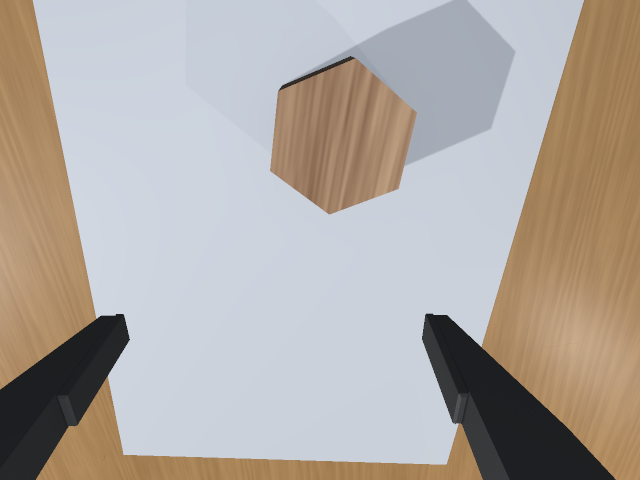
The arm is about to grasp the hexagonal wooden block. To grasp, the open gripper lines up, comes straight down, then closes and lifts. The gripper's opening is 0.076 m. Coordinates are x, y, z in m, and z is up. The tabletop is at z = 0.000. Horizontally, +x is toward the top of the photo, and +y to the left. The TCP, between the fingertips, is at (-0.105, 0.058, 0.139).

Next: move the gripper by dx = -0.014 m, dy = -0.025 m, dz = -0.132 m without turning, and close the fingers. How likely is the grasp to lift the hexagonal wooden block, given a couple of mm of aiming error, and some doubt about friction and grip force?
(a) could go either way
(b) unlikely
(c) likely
b

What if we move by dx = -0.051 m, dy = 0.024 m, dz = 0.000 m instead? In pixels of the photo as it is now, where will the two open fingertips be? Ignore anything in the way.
(83, 462) and (330, 460)
